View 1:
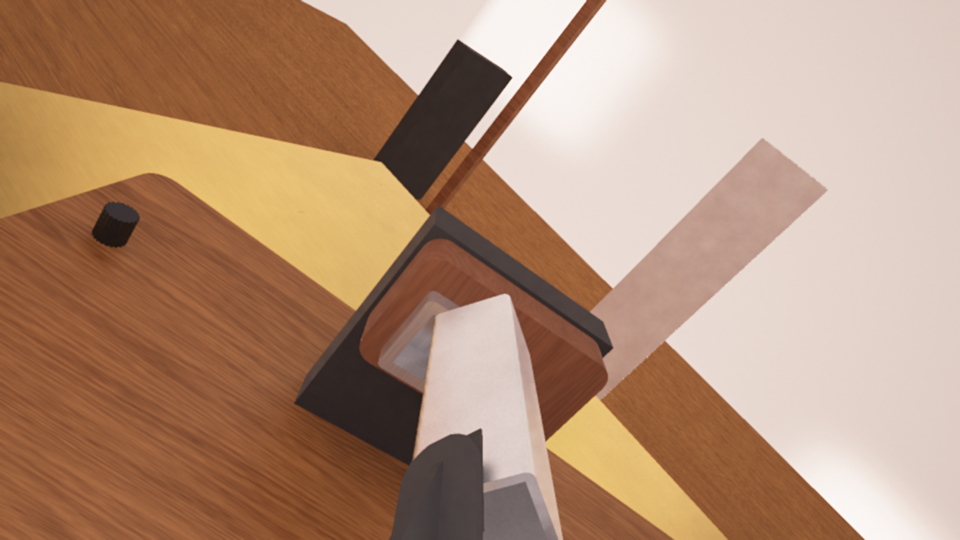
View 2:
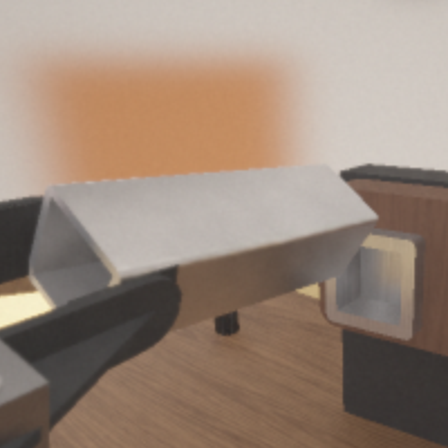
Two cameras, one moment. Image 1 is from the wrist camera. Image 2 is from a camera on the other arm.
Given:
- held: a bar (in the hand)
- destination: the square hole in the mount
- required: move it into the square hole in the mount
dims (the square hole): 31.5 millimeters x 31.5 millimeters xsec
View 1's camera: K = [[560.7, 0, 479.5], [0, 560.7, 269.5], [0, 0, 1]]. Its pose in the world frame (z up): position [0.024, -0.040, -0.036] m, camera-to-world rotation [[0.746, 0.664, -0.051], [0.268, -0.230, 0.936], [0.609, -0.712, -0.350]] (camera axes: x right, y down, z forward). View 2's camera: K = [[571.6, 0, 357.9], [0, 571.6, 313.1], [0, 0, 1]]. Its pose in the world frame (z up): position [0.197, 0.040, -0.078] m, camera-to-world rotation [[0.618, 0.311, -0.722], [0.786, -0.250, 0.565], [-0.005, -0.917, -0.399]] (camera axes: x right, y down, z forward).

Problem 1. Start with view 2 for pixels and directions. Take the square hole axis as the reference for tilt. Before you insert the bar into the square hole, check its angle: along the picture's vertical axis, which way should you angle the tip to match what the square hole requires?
Up
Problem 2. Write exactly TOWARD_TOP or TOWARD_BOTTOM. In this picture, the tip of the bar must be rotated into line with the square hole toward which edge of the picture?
TOWARD_TOP
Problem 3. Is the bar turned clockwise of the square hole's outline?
Yes.
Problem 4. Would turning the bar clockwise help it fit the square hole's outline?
No.
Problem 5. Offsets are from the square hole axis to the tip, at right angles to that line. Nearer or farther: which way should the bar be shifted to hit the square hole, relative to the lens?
Farther
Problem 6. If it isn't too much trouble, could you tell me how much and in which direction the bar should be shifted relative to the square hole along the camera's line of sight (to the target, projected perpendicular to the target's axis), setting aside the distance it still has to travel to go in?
15.0 mm away from the camera
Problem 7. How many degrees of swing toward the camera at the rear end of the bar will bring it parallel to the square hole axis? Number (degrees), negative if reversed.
1
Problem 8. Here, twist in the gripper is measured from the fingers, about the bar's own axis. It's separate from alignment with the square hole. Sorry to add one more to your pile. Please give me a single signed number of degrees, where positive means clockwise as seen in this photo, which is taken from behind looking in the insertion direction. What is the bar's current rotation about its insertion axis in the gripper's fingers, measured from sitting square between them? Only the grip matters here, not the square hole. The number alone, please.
14
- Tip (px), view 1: (483, 337)
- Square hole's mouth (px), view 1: (441, 356)
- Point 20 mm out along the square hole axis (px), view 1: (439, 385)
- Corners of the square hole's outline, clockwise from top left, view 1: (433, 314), (491, 351), (449, 396), (392, 362)
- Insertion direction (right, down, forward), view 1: [-0.01, -0.45, 0.90]
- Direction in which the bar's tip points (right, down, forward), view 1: [-0.01, -0.35, 0.94]
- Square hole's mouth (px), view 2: (367, 283)
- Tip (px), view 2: (331, 221)
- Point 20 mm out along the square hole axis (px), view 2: (341, 299)
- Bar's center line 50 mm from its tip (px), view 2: (227, 242)
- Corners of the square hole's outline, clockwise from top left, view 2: (335, 241), (402, 253), (400, 326), (336, 310)
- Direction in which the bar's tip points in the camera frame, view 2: [0.58, -0.25, 0.78]
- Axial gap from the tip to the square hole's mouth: 23.6 mm
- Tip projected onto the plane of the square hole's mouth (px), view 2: (365, 208)
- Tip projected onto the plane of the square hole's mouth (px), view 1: (482, 307)
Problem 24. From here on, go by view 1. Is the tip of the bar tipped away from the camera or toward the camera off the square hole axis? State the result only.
Away
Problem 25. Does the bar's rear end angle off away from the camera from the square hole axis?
No
